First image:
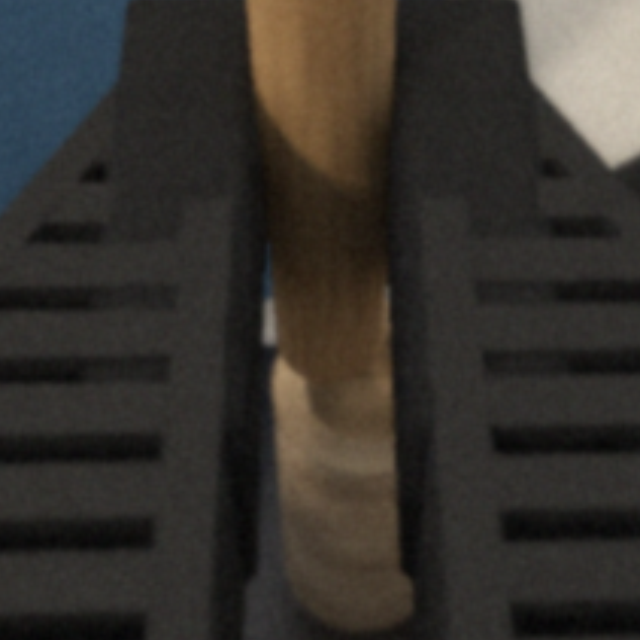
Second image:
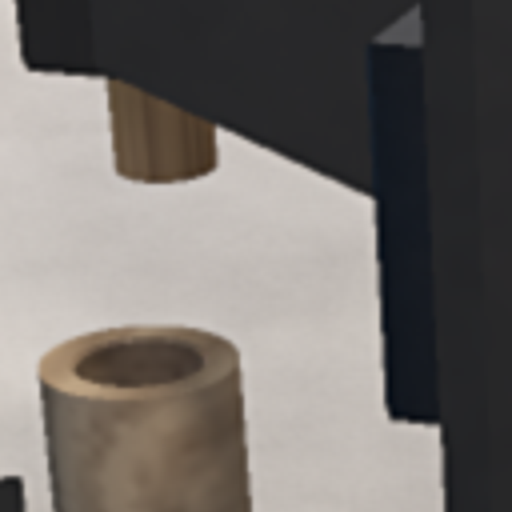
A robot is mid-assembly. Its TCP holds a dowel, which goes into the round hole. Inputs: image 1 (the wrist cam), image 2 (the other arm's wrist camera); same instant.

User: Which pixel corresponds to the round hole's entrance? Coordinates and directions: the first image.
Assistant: (368, 382)
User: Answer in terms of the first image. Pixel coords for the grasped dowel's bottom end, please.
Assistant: (330, 334)
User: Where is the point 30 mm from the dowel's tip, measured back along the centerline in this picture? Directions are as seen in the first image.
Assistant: (322, 50)
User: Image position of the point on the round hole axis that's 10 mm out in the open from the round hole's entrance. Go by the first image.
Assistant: (371, 320)
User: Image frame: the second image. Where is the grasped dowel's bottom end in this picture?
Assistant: (166, 166)
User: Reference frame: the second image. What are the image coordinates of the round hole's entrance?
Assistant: (139, 361)
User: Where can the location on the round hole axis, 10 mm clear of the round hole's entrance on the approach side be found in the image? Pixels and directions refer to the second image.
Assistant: (127, 239)
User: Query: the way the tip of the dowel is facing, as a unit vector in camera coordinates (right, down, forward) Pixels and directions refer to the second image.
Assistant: [0.01, 0.86, 0.51]
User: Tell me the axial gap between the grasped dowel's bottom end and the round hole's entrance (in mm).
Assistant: 17.3 mm
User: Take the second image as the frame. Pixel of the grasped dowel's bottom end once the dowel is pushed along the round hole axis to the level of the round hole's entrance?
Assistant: (185, 383)
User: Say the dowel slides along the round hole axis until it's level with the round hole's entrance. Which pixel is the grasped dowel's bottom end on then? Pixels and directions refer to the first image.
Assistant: (330, 445)
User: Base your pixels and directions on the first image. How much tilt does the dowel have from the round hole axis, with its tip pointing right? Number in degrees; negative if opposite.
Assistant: 1
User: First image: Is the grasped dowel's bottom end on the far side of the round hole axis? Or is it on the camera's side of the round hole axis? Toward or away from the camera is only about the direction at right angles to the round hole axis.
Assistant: camera's side
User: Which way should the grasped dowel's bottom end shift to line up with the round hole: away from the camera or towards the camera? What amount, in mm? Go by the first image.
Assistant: away, 5.5 mm
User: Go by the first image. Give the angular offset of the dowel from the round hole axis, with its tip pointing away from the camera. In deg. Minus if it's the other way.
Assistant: 0
